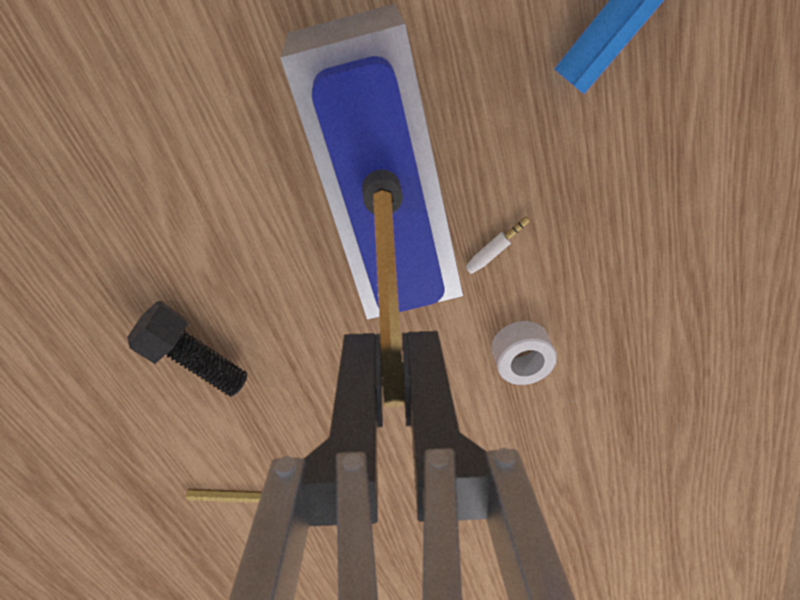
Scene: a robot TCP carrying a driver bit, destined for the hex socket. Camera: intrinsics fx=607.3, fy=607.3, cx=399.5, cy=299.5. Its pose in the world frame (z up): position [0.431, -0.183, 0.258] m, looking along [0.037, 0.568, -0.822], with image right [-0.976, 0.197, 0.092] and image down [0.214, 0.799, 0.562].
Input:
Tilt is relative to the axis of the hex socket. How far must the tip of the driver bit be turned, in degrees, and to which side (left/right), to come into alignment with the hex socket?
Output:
5 degrees, left

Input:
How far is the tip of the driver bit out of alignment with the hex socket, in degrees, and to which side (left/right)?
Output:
5 degrees, right

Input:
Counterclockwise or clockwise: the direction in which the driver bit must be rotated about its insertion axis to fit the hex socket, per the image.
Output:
counterclockwise

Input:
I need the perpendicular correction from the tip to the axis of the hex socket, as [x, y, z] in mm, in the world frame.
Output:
[0.0, 1.8, 0.0]

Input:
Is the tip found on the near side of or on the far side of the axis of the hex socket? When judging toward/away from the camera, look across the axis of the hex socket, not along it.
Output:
Near side

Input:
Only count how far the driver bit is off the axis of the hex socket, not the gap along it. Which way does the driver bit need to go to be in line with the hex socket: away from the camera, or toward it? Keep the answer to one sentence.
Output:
It needs to go away from the camera.

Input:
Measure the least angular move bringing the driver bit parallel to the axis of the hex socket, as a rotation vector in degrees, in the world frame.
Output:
[27, -7, 0]

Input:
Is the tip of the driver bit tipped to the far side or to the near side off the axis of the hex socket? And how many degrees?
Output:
28° to the near side

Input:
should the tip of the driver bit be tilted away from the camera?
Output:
yes

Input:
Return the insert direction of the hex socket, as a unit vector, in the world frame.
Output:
[0.00, 0.00, -1.00]

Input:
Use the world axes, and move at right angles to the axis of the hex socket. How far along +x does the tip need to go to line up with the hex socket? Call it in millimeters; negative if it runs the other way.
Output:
0.0
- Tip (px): (382, 195)
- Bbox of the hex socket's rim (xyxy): [373, 189, 392, 207]
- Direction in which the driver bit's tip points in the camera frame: [-0.06, -0.88, 0.46]
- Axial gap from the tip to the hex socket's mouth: 1.6 mm
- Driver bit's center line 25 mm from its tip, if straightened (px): (387, 229)
